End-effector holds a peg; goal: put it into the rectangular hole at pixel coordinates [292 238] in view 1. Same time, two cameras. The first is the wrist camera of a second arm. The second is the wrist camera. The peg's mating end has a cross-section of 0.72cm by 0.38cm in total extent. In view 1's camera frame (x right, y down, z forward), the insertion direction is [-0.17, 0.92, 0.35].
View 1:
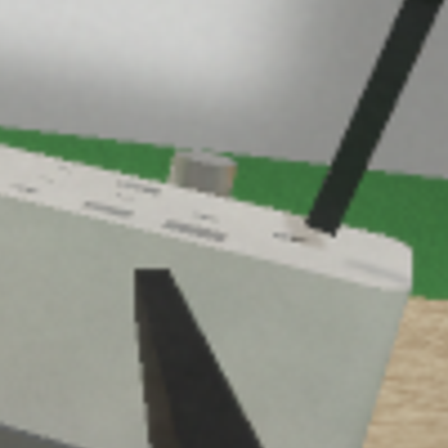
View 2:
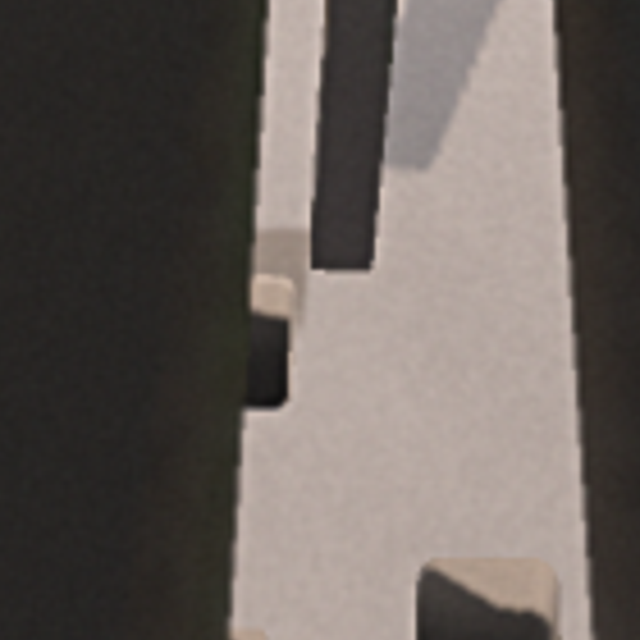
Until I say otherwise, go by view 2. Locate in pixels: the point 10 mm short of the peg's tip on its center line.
[350, 118]
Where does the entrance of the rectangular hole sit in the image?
[249, 341]
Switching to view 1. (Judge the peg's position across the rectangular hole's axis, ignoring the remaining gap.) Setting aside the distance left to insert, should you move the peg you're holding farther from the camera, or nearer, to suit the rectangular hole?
Farther
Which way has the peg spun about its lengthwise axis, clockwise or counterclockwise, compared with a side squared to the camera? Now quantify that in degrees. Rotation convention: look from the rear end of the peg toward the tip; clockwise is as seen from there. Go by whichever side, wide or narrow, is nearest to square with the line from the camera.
Hard to tell from this view: probably between 9 degrees clockwise and 54 degrees counterclockwise. I'd look again from closer, or from another side.
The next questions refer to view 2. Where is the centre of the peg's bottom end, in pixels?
[342, 224]
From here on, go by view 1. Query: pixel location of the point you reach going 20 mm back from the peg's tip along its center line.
[358, 145]
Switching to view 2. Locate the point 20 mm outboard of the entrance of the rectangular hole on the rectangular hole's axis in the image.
[241, 176]
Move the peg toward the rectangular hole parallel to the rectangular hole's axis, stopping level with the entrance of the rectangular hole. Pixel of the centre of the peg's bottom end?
[342, 261]
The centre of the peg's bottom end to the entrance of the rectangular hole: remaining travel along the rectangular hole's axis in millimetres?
4.7 mm
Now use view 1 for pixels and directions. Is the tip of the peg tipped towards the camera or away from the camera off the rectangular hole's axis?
away
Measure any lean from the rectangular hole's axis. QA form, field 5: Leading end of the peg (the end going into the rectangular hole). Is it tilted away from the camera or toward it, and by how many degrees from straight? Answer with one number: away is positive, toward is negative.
3°
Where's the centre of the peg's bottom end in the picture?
[319, 229]
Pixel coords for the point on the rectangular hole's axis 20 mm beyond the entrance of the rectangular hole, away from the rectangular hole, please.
[315, 152]
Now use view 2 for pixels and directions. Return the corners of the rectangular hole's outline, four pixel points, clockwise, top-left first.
[214, 279], [291, 280], [287, 406], [207, 405]
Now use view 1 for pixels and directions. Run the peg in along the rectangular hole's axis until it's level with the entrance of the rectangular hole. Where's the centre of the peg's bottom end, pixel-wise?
[314, 249]
